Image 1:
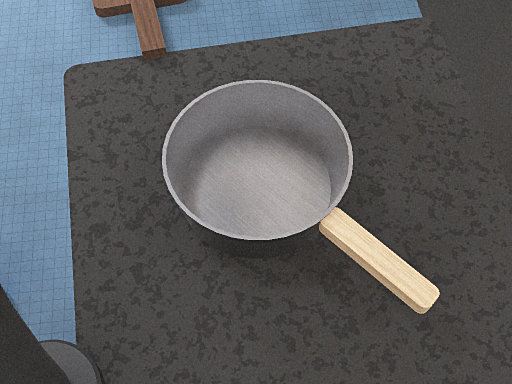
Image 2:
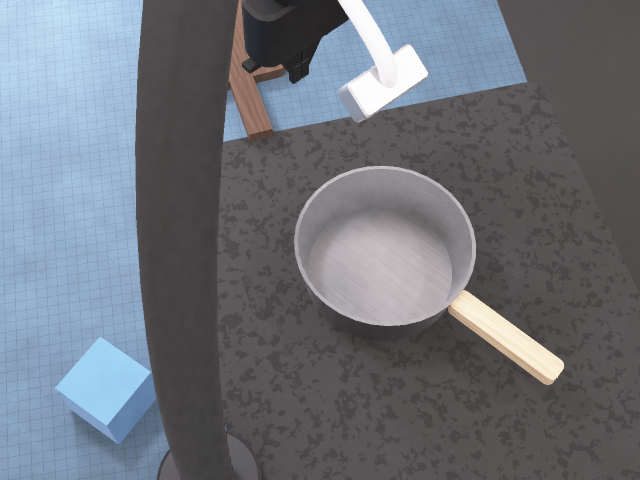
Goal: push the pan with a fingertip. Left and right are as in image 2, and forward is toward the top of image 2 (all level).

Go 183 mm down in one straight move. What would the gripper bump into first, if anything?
The table
